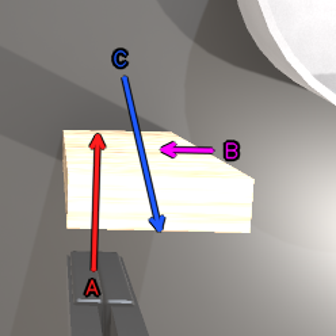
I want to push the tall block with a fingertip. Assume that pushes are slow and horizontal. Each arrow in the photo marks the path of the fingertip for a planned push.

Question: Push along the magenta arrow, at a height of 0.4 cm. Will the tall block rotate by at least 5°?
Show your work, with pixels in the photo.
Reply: The push goes from (211, 150) to (162, 149).
In the photo, it goes mostly left.
The center of mass is at (132, 167). Projected to the push's height, it's at (117, 148).
The push's line passes through the center of mass.
Pushing left, through the center of mass, slides it with almost no turn.
Answer: No
